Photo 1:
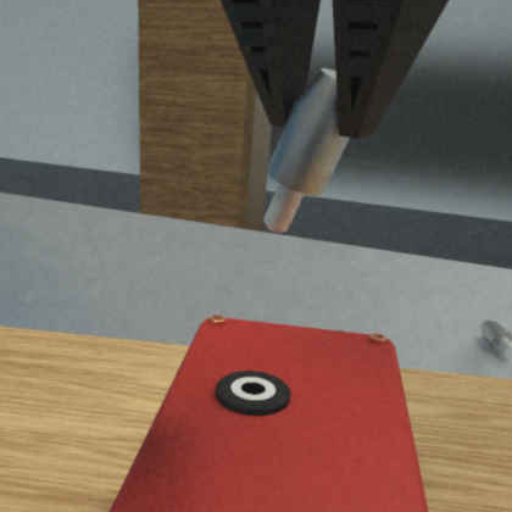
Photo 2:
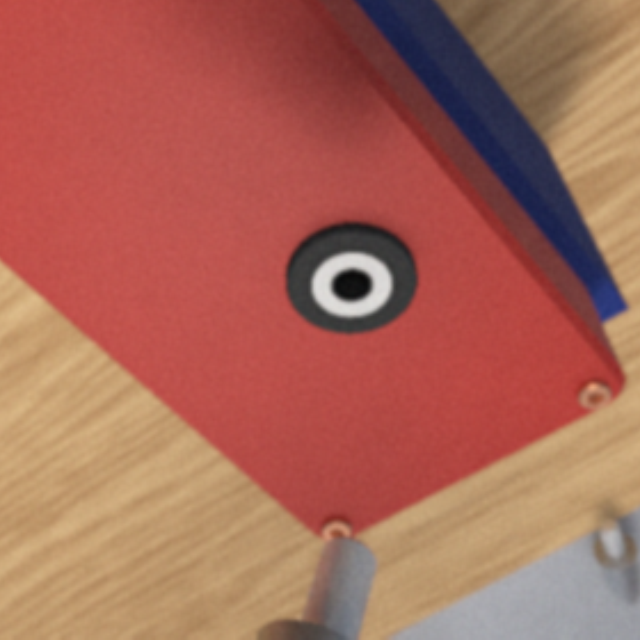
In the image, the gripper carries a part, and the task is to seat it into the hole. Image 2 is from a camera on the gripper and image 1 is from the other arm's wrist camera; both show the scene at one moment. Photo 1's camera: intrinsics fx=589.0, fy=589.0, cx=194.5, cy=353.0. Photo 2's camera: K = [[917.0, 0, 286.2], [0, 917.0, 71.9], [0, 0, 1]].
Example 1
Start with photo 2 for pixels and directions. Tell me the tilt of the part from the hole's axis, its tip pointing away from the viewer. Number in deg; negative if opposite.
-4

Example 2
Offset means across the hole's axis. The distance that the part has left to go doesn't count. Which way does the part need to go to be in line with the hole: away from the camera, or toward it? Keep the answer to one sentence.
It needs to go away from the camera.

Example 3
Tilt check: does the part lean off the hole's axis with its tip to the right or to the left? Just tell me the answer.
Right
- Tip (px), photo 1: (274, 227)
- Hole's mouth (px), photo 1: (253, 388)
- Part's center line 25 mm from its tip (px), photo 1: (326, 111)
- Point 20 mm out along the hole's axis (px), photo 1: (260, 315)
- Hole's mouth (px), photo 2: (351, 285)
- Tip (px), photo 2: (352, 548)
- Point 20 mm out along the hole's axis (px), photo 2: (363, 392)
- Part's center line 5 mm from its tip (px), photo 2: (338, 596)
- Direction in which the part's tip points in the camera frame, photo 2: [0.31, -0.50, 0.81]
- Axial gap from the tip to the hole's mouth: 41.6 mm
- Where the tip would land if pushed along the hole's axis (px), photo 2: (331, 278)
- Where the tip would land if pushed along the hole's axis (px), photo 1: (258, 394)

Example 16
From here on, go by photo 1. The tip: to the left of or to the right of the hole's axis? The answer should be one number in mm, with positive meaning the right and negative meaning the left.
1.3
